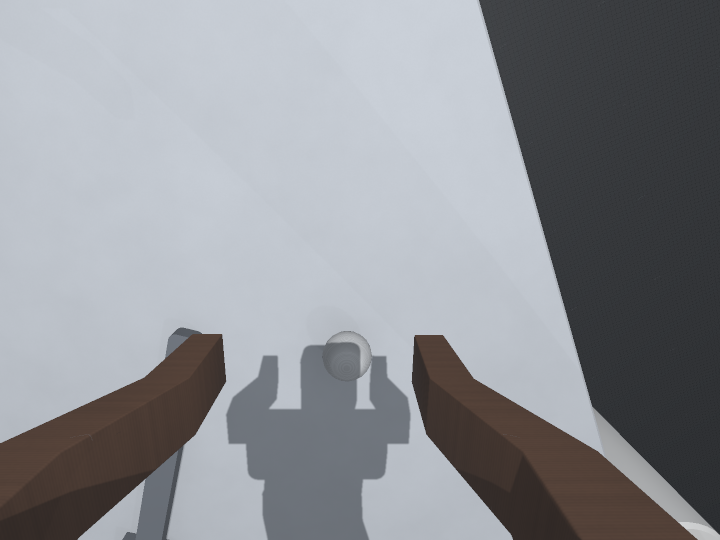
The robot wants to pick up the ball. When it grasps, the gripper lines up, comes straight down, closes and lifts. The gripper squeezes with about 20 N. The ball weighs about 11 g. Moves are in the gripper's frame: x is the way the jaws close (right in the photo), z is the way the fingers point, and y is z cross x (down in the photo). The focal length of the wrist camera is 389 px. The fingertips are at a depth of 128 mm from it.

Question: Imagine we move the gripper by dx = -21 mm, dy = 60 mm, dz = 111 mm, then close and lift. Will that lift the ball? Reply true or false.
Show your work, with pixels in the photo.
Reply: Open fingertips: [252, 359] and [349, 360]
Their height above the table: 23 mm
Way in: a finger hits the ball at [349, 368].
Answer: false

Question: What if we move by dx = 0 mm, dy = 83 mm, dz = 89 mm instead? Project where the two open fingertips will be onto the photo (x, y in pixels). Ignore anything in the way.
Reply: [281, 412] and [383, 412]

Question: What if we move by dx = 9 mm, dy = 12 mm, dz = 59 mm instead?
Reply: [284, 321] and [412, 322]

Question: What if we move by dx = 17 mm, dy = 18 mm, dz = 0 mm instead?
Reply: [278, 405] and [459, 405]

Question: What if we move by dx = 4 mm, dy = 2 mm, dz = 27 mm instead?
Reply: [256, 331] and [412, 332]
